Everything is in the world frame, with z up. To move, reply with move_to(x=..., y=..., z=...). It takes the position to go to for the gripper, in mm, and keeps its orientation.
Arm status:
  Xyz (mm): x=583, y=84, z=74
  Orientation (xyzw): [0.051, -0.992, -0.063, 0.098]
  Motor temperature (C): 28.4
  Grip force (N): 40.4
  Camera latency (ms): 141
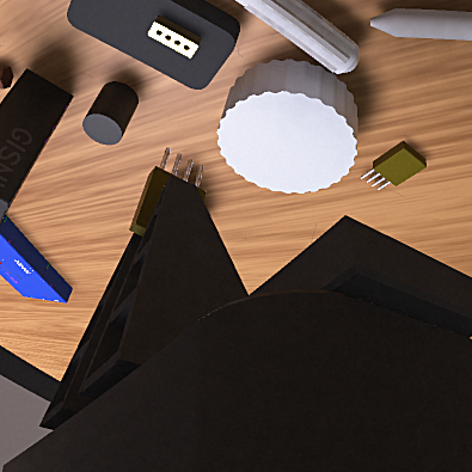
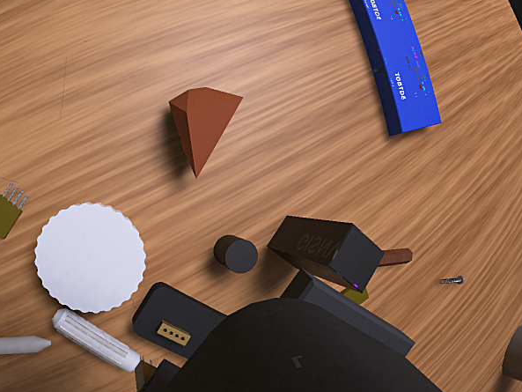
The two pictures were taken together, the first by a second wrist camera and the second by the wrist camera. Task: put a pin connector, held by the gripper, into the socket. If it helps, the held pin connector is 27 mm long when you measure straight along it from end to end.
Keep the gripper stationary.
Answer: move_to(x=583, y=84, z=74)
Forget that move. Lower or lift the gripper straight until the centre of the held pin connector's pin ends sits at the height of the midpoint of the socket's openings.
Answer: move_to(x=583, y=84, z=29)
